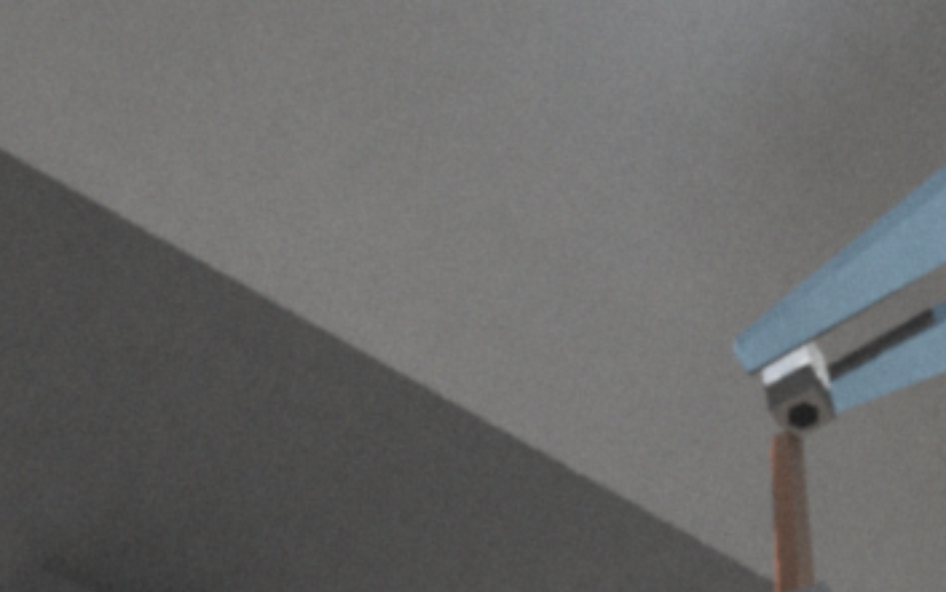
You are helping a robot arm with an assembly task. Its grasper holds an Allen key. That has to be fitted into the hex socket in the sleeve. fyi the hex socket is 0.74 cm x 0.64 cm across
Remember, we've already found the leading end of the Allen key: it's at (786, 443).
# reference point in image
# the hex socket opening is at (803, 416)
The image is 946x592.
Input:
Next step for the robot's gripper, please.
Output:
Tilt the Allen key's rear end 3 degrees right and 8 degrees away from the camera, pivoting on its leading end. Twist it 7 degrees counterclockwise, as seen from its rear end. Shift the Allen key 0.0042 m right and 0.0016 m towards the camera. Then push it straight in.
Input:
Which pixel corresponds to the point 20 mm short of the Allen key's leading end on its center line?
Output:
(789, 500)
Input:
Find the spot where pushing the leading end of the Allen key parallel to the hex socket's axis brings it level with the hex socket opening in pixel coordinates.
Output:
(783, 426)
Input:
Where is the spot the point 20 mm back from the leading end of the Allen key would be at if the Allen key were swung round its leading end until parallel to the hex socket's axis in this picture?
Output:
(796, 511)
